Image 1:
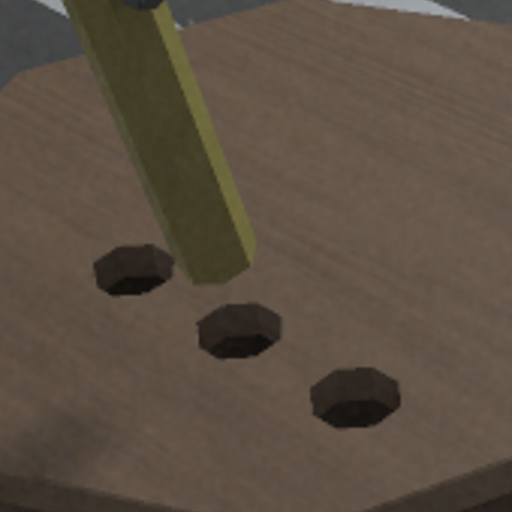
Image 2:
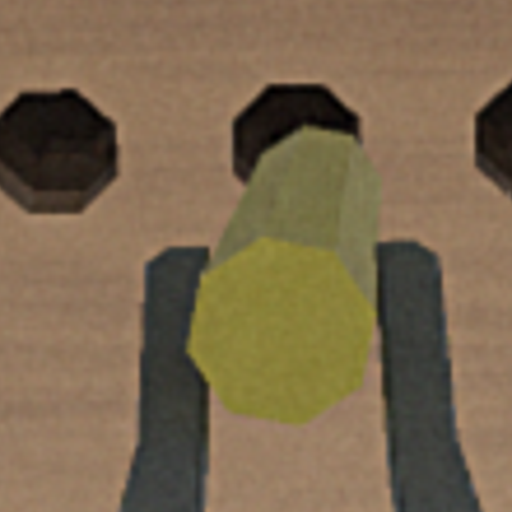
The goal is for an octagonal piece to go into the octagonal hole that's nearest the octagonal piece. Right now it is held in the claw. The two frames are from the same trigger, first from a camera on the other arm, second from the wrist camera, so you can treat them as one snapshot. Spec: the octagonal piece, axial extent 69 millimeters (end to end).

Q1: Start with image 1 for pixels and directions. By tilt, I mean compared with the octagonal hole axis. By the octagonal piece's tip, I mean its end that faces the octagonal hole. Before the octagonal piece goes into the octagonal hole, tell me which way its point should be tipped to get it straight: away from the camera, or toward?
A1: Toward
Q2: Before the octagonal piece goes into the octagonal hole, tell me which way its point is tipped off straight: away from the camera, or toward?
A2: Away
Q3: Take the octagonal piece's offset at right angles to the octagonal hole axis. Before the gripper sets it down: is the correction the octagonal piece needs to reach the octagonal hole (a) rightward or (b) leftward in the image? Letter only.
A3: a
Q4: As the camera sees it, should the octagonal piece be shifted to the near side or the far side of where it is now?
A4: the near side
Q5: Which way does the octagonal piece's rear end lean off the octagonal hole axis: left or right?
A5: left
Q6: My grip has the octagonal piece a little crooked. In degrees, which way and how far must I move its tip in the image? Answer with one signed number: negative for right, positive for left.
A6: 9°
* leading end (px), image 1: (216, 254)
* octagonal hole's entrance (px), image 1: (238, 330)
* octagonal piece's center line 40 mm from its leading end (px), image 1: (129, 37)
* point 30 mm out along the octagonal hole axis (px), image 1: (212, 149)
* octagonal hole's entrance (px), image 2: (296, 145)
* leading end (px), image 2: (317, 190)
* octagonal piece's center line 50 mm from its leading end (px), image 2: (294, 281)
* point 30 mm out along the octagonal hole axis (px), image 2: (300, 274)
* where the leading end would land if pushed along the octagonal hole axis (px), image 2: (314, 140)
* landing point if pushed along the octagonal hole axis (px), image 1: (227, 327)
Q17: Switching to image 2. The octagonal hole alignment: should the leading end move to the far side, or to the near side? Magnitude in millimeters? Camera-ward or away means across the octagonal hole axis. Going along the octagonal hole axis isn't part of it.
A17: far side, 0.5 mm
